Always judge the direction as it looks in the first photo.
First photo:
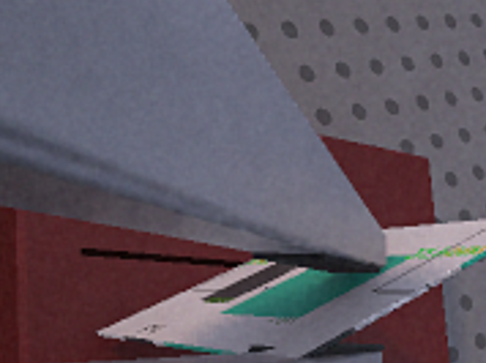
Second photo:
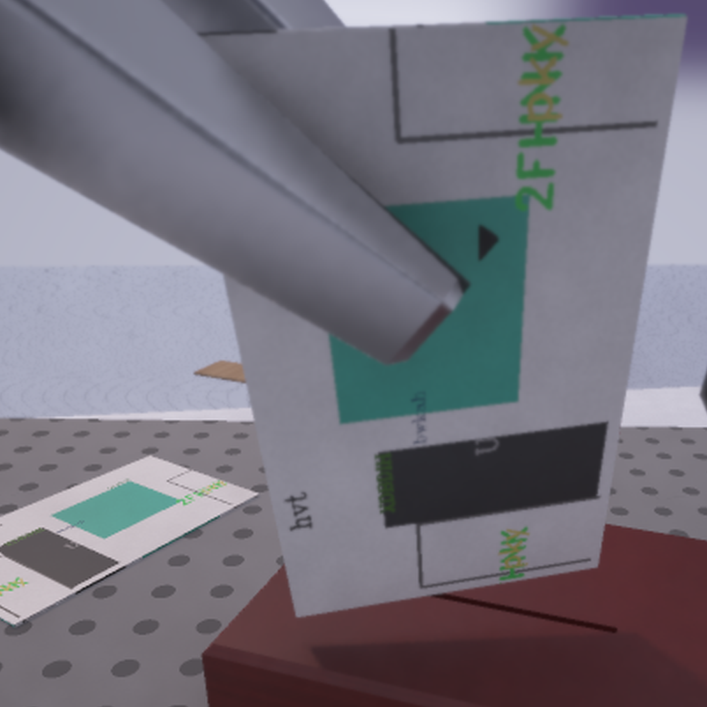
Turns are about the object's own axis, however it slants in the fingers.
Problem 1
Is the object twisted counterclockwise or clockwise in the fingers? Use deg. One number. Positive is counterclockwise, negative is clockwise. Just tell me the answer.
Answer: 28
